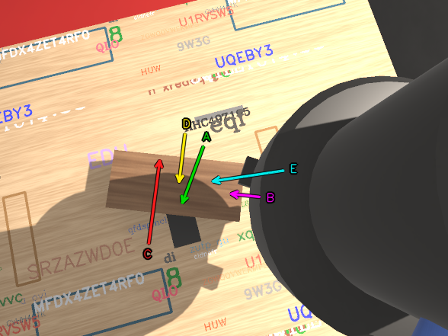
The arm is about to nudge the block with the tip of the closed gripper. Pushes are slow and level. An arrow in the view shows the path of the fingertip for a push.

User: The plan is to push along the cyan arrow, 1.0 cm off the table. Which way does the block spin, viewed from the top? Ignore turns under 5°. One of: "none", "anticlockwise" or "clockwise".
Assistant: none
